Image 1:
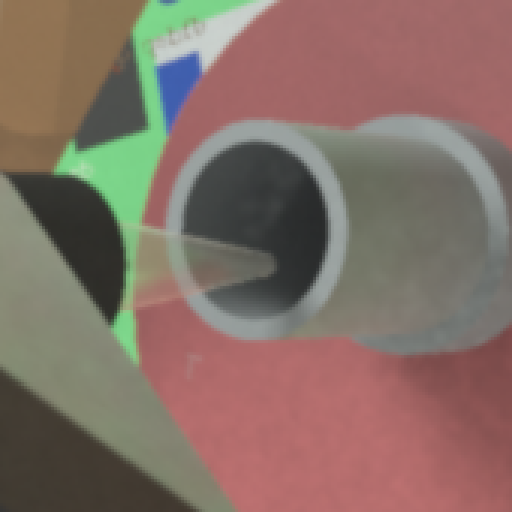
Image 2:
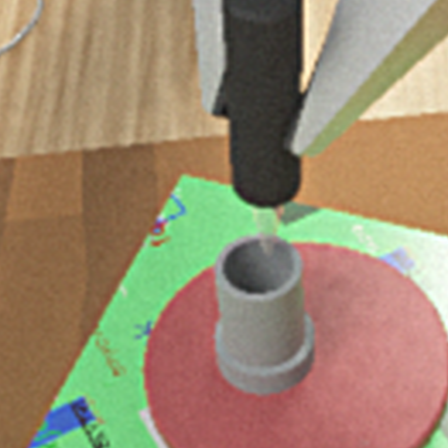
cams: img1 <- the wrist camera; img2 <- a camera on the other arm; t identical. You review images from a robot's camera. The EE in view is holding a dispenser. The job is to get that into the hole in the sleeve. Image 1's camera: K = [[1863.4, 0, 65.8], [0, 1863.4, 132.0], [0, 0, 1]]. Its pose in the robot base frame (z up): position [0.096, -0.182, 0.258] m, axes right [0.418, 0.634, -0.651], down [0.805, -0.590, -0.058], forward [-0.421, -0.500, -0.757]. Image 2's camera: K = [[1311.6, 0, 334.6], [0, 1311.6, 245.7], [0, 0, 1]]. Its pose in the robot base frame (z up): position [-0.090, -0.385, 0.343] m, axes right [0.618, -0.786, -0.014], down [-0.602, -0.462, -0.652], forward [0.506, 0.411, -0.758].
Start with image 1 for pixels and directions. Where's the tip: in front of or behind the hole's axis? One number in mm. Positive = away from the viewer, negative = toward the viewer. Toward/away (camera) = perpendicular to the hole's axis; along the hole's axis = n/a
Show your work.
Image 1: tip at (267, 264), hole at (253, 230)
Image 2: tip at (268, 251), hole at (258, 266)
Let g be the gap along the axis, d the offset away from image 1's camera, and s the offset downward in image 1
s ≈ 2.9 mm
In image 1 it looks -1.3 mm out along the axis: 0.57 g + 0.82 d - 0.01 s = -1.3
In image 2 it looks 3.0 mm out along the axis: 0.64 g - 0.75 d + 0.14 s = 3.0
Solving: g = 1.2 mm, d = -2.4 mm
Answer: -2.4
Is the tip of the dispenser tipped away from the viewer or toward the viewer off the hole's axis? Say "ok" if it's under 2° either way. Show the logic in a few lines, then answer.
Tip at (267, 264)
20 mm back along its center line: (102, 266)
If it were straight, that would be at (120, 263)
The difference has a component of 19.0 px away from the viewer
At about 10.02 px/mm, that's 19.0 / 10.02 = 1.9 mm
Its tail end leans asin(1.9 / 20) = 5° that way, so its tip points toward the viewer
Answer: toward
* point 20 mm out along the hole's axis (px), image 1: (106, 225)
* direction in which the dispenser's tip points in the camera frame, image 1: [0.72, 0.04, 0.69]
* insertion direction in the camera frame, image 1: [0.65, 0.06, 0.76]
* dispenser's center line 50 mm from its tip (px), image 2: (264, 95)
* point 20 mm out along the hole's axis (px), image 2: (252, 203)
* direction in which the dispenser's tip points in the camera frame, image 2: [-0.03, 0.58, 0.81]
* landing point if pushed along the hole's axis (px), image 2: (268, 255)
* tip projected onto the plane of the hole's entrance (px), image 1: (275, 264)
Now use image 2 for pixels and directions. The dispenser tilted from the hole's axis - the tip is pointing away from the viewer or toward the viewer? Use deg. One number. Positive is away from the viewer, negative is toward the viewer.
+5
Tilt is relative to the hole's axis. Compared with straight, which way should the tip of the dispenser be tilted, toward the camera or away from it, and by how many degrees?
Toward the camera, 5°
